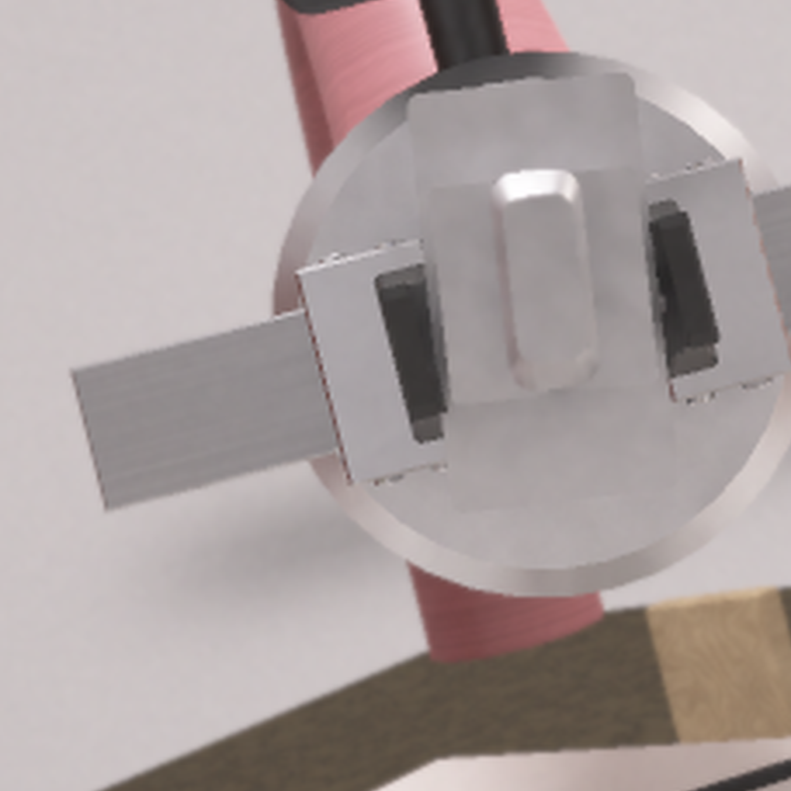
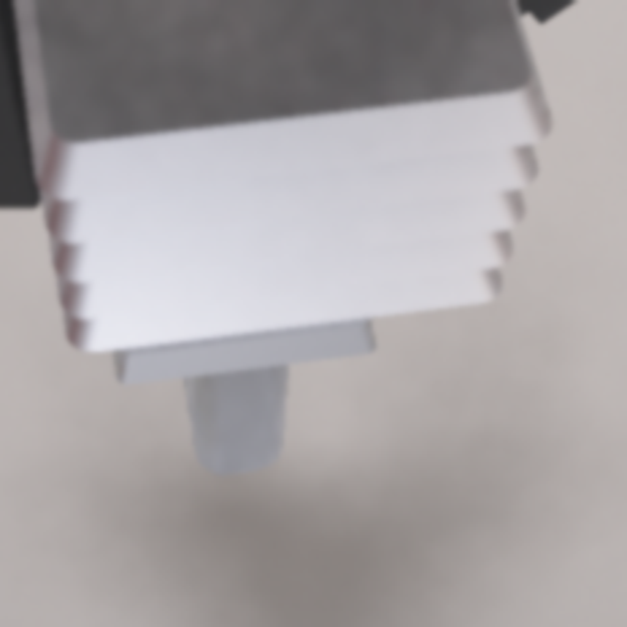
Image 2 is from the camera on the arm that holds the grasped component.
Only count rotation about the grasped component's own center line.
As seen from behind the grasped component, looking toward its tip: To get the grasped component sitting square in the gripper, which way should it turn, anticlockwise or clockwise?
clockwise
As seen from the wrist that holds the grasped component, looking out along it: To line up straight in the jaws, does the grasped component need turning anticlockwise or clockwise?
clockwise
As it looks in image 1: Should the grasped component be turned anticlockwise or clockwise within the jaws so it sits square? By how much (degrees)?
8 degrees anticlockwise
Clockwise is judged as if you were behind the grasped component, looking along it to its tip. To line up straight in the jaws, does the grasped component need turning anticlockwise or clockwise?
clockwise
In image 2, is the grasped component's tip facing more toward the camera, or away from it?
away
